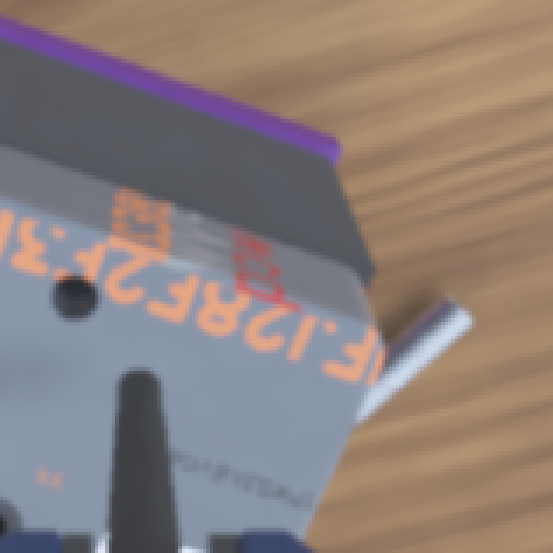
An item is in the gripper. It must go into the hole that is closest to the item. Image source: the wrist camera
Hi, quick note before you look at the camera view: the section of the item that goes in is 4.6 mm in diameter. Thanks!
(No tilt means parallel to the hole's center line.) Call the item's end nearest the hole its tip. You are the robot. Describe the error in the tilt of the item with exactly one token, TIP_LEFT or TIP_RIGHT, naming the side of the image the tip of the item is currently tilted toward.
TIP_LEFT
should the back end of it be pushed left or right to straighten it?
left
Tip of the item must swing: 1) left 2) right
2
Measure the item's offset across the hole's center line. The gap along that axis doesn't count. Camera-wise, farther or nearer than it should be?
Farther
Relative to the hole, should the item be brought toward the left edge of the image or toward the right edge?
It should be brought toward the left edge.
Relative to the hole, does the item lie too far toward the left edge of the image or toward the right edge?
It lies too far toward the right edge.
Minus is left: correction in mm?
-7.9 mm
